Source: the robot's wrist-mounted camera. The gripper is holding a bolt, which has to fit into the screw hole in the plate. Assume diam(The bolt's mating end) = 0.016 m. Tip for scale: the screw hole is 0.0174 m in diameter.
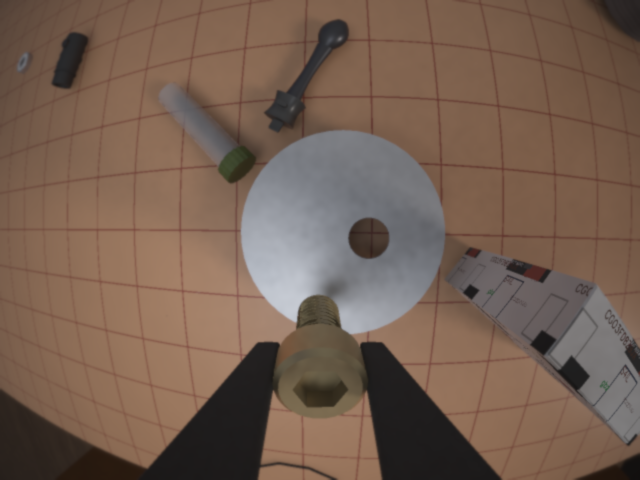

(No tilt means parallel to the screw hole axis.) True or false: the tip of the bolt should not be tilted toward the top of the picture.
True

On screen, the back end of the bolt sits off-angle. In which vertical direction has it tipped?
Down

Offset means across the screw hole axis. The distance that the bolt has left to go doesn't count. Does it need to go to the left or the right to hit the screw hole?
right

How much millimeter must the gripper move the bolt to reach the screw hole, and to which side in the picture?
19.2 mm to the right

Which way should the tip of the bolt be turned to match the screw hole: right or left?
Right

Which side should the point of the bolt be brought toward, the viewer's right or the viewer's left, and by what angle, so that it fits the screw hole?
The viewer's right, 8°

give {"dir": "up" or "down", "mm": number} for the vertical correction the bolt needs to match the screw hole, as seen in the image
{"dir": "up", "mm": 27.3}

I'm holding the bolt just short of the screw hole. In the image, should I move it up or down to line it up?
up

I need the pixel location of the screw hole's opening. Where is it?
[368, 238]

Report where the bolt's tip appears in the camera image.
[318, 312]

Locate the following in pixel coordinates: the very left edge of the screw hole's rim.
[348, 238]

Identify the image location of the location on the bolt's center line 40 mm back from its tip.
[320, 377]

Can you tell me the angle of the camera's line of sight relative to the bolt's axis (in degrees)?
27 deg

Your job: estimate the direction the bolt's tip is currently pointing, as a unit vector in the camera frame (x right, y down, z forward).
[-0.02, -0.24, 0.97]

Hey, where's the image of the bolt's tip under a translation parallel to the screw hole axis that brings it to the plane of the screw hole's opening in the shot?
[322, 301]
